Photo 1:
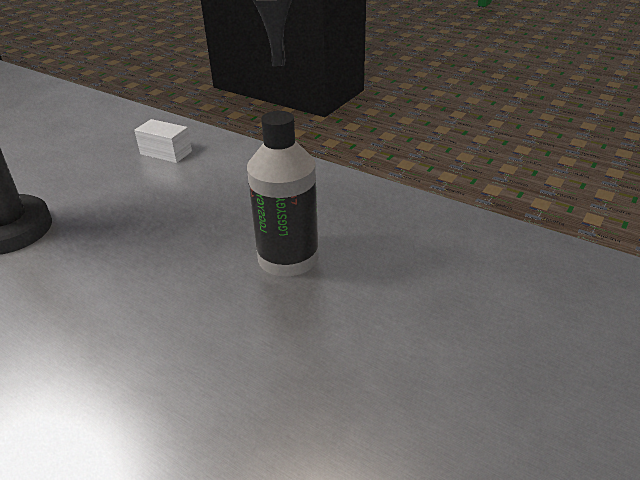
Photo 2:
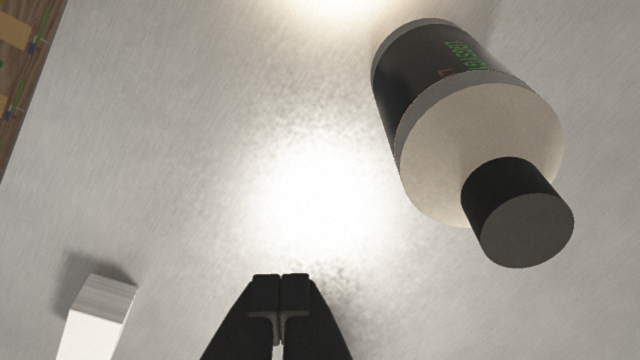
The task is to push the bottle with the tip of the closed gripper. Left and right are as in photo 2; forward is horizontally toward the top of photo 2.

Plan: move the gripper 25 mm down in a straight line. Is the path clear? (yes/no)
yes
